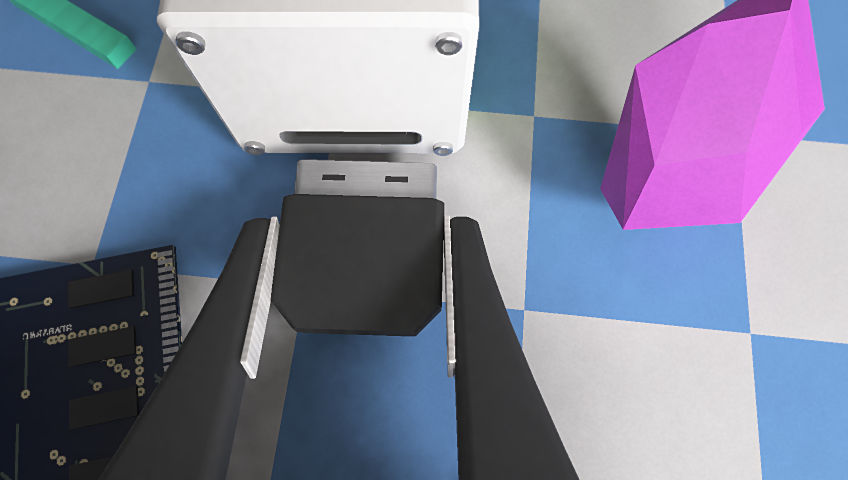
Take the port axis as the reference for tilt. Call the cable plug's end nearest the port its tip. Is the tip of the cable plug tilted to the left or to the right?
The tip is tilted to the right.

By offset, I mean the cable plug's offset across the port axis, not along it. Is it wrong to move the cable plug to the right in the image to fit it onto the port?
Yes

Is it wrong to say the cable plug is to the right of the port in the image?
No

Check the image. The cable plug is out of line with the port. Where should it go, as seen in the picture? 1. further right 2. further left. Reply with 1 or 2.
2
